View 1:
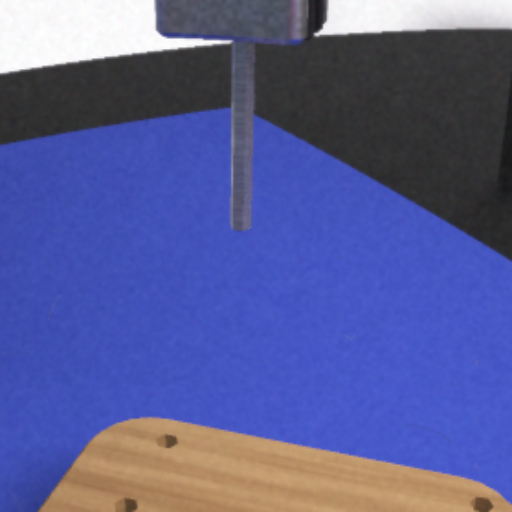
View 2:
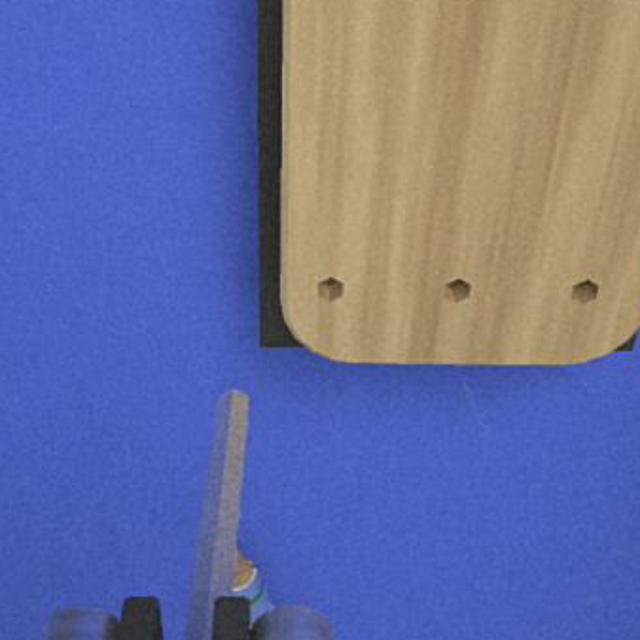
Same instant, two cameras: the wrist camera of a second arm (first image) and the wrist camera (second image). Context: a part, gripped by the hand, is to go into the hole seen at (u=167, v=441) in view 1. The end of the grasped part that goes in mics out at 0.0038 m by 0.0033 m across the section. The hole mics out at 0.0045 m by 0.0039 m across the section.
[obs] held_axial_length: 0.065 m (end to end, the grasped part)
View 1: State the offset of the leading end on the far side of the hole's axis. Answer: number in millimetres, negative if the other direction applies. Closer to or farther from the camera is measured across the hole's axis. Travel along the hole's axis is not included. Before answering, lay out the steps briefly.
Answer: View 1: leading end at (240, 228), hole at (167, 441)
View 2: leading end at (233, 401), hole at (330, 289)
Let g be the gap along the axis, d the offset away from view 1's camera, and s the offset to the right in view 1
s ≈ 14.2 mm
In view 1 it looks 36.0 mm out along the axis: 0.79 g + 0.61 d - 0.03 s = 36.0
In view 2 it looks -11.3 mm across the axis (right is positive): -0.97 d - 0.25 s = -11.3
Solving: g = 39.9 mm, d = 8.0 mm
Answer: 8.0

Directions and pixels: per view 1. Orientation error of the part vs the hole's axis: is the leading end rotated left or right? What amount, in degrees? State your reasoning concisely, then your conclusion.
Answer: Leading end at (240, 228)
30 mm back along its center line: (243, 58)
If it were straight, that would be at (241, 58)
The difference has a component of 1.9 px right
At about 6.29 px/mm, that's 1.9 / 6.29 = 0.3 mm
Its rear end leans asin(0.3 / 30) = 1° that way, so its leading end points left
Answer: Left, 1°

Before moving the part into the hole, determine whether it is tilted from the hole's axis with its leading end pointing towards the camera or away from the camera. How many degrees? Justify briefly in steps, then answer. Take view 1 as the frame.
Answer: Leading end at (240, 228)
30 mm back along its center line: (243, 58)
If it were straight, that would be at (241, 58)
The difference has a component of 0.7 px away from the camera
At about 1.36 px/mm, that's 0.7 / 1.36 = 0.5 mm
Its rear end leans asin(0.5 / 30) = 1° that way, so its leading end points towards the camera
Answer: Towards, 1°

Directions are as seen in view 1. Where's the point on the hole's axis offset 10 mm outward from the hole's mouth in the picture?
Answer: (164, 398)

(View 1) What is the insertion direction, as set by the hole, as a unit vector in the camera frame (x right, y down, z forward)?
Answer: [0.00, 0.81, 0.58]

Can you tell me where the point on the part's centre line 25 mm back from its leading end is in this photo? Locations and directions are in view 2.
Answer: (212, 590)

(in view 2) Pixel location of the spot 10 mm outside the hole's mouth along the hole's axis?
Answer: (333, 326)

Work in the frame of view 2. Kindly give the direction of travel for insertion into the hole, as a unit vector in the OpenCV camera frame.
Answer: [0.02, -0.56, 0.83]

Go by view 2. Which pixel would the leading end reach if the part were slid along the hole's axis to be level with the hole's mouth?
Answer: (248, 228)

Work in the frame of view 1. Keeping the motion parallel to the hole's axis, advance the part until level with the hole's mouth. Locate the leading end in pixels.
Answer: (239, 414)

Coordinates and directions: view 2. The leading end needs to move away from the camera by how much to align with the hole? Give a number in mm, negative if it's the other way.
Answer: 10.7
